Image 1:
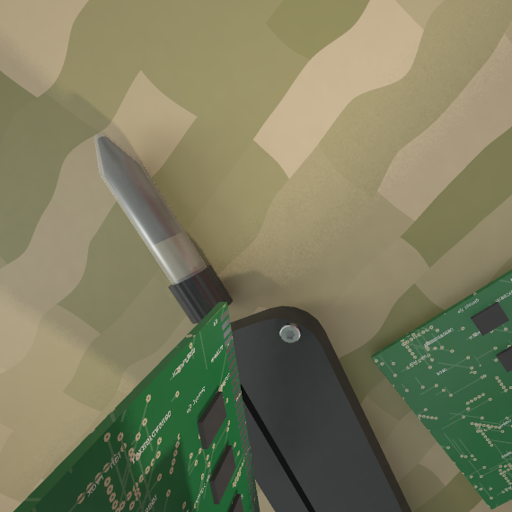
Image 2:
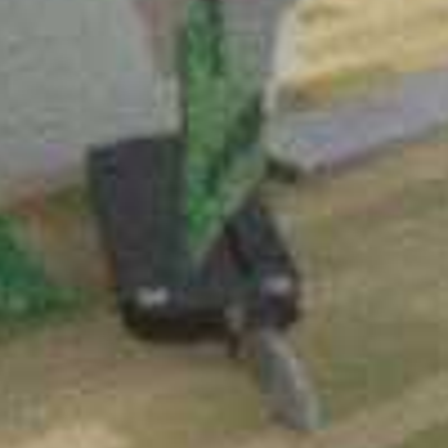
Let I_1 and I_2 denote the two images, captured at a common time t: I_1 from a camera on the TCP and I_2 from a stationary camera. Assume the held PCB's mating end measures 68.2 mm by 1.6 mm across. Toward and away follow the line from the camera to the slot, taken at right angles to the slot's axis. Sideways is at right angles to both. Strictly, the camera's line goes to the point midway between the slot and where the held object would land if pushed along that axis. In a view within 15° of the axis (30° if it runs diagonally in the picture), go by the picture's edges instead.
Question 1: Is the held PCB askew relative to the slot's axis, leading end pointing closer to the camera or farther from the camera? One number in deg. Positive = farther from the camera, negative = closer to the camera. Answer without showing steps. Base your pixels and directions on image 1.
-3

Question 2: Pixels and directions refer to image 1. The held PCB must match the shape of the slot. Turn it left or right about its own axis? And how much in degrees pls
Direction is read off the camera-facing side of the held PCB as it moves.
Left, 21°

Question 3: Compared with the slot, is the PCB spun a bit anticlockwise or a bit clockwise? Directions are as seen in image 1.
clockwise

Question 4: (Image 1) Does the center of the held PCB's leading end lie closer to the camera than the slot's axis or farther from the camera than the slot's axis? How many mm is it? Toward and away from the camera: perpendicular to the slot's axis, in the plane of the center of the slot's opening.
Closer, 23 mm

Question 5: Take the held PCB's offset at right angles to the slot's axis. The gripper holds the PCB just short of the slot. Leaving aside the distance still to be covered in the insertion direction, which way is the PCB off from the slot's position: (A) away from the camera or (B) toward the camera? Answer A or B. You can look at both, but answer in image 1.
B

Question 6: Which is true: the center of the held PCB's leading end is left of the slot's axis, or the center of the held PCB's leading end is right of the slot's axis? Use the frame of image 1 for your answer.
Left

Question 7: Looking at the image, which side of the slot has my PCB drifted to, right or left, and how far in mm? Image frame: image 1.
Left, 17 mm

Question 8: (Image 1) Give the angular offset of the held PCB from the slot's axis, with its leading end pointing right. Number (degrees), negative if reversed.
0
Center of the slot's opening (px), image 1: (292, 478)
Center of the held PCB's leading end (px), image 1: (244, 427)
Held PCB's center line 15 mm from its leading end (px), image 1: (216, 484)
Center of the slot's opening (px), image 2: (222, 216)
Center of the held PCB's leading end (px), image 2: (226, 218)
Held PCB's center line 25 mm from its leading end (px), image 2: (224, 97)
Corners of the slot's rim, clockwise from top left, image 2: (197, 165), (205, 164), (250, 273), (240, 273)
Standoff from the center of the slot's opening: 10 mm
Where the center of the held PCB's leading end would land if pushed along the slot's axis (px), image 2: (228, 265)
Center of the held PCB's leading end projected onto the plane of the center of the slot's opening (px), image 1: (257, 399)
